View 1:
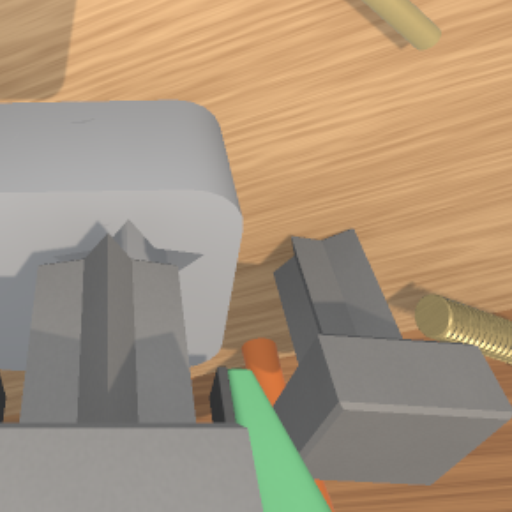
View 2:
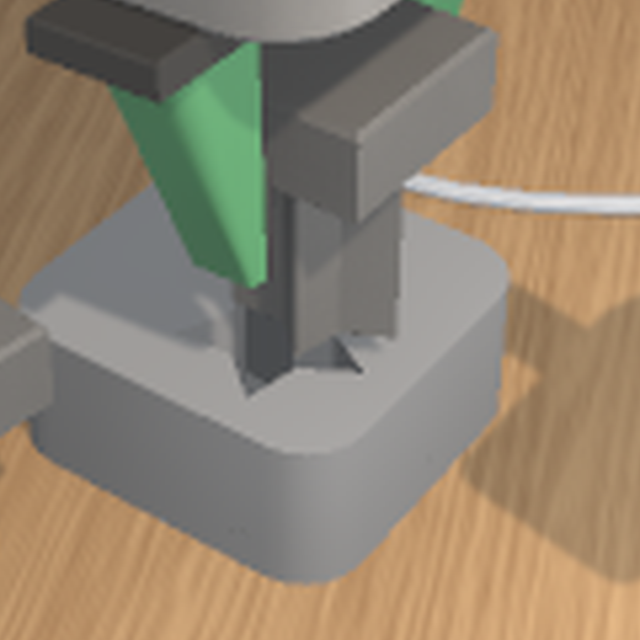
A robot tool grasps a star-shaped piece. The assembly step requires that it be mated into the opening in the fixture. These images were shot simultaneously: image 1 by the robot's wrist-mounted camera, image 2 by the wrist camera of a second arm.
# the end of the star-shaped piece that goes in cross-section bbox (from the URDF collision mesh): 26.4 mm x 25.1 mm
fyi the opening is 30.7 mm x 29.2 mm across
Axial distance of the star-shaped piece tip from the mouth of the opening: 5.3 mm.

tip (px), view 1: (107, 276)
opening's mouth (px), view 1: (128, 270)
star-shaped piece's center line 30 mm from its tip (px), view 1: (107, 447)
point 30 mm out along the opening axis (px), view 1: (134, 426)
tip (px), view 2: (322, 305)
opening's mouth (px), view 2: (277, 332)
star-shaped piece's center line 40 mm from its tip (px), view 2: (326, 91)
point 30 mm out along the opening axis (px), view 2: (278, 177)
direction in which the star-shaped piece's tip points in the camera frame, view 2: [0.01, 0.84, 0.54]
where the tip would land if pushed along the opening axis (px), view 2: (321, 331)
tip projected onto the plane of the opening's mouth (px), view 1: (107, 254)
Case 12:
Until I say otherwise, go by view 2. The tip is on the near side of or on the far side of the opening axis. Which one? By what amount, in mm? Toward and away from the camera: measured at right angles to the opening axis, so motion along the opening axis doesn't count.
far side, 0.4 mm
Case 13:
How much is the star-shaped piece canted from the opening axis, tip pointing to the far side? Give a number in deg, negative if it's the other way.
0
